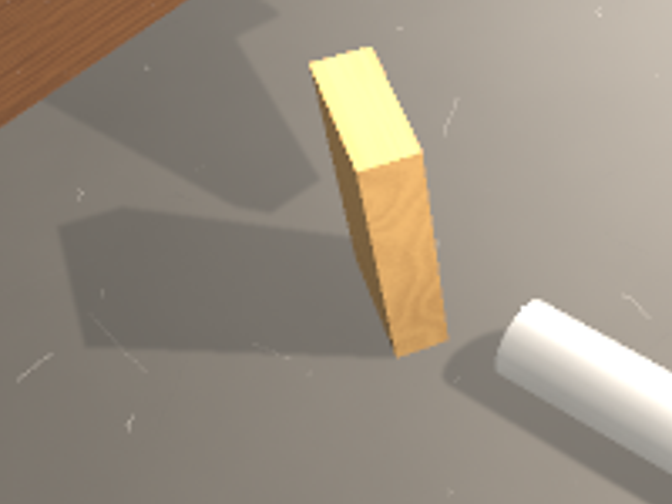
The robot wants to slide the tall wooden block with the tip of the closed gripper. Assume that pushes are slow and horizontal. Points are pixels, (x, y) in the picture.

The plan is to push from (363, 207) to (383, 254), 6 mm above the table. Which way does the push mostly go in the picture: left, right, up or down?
down

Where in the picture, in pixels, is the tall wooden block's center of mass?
(384, 213)

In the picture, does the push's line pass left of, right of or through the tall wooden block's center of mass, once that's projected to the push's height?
Through it

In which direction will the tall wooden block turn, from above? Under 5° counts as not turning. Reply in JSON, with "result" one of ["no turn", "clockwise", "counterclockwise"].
{"result": "no turn"}
